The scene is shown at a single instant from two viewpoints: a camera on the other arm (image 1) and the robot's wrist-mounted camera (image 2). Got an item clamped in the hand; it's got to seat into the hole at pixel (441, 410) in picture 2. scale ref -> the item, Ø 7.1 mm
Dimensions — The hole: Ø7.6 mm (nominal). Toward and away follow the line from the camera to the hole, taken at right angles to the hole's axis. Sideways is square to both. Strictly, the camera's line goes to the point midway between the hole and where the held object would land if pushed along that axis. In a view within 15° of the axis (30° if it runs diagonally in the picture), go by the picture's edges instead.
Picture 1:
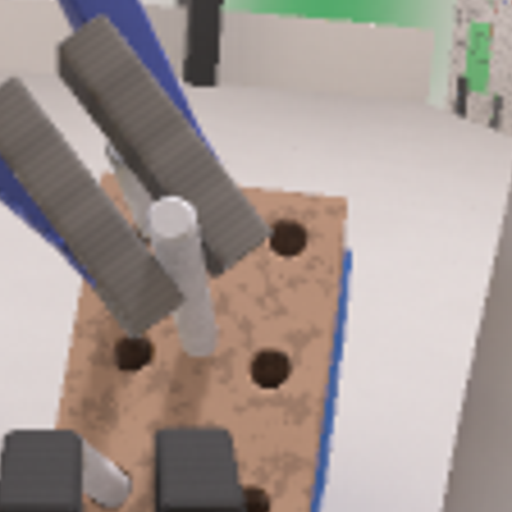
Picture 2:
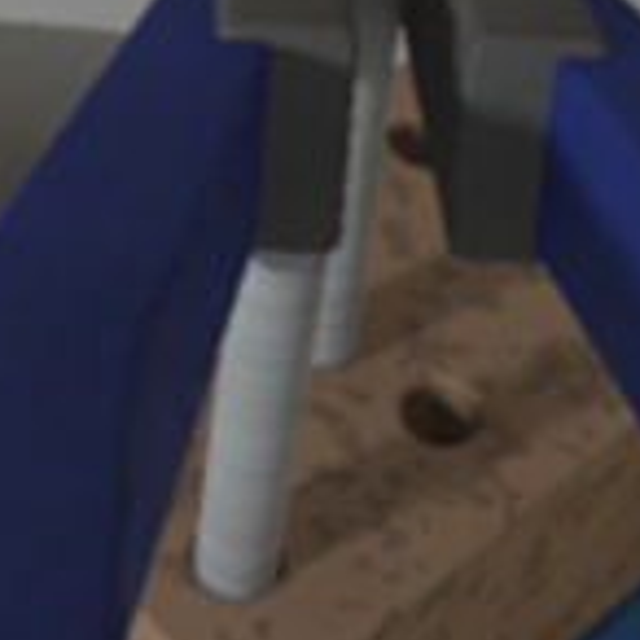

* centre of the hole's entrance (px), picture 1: (133, 351)
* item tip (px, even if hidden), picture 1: (199, 340)
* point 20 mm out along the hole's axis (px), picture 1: (116, 325)
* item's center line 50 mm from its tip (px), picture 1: (179, 256)
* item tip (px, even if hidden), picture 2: (320, 344)
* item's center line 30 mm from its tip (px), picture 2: (348, 103)
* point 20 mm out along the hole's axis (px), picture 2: (475, 259)
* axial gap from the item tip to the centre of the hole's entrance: 0.8 mm
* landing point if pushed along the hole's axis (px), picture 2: (319, 350)
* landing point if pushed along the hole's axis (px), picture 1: (200, 341)
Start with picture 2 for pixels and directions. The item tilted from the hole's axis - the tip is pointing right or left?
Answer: right
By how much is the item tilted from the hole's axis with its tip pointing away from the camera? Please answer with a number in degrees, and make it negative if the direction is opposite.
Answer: -0.7
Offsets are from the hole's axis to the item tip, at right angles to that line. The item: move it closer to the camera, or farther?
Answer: Closer
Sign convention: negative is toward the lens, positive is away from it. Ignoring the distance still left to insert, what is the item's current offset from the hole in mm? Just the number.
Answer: 4.2
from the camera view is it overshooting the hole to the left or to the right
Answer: to the left
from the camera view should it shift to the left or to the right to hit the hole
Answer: to the right
